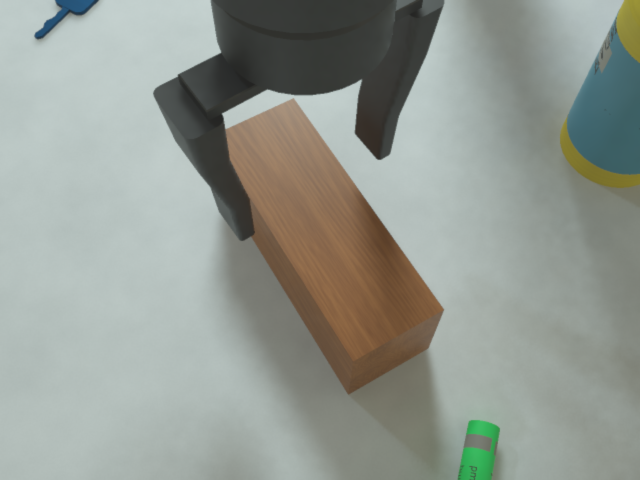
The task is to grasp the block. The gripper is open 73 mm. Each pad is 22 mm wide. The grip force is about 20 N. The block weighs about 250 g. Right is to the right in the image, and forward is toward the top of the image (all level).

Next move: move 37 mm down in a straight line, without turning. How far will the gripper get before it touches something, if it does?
All the way
